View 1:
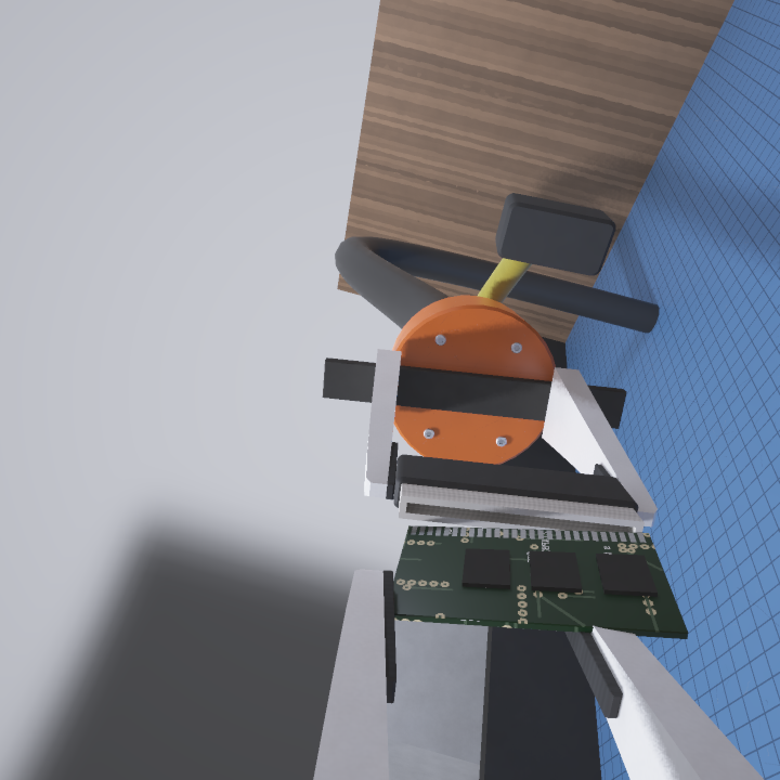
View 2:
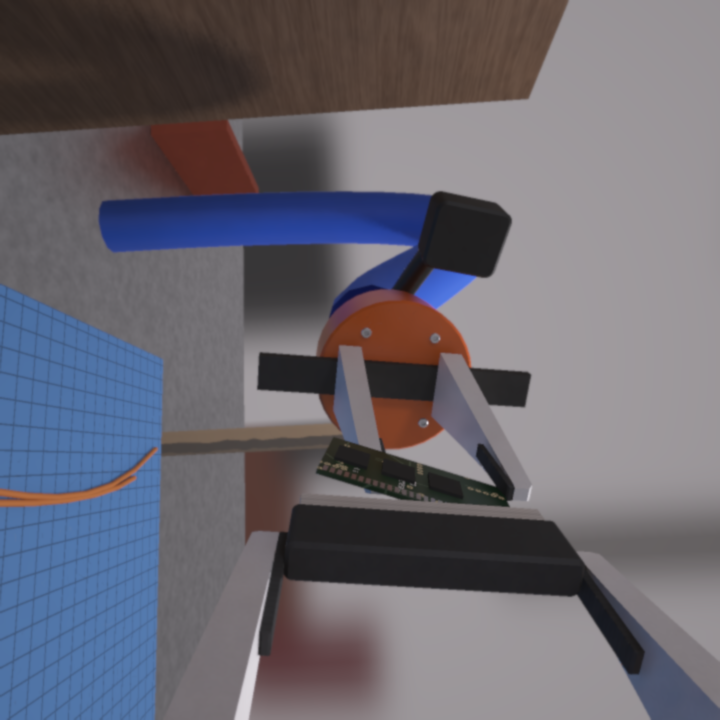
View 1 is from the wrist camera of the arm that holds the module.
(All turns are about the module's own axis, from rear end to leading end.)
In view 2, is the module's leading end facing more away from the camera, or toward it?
toward
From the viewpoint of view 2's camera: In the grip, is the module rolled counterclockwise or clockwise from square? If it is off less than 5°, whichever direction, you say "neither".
clockwise
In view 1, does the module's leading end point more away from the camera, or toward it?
away
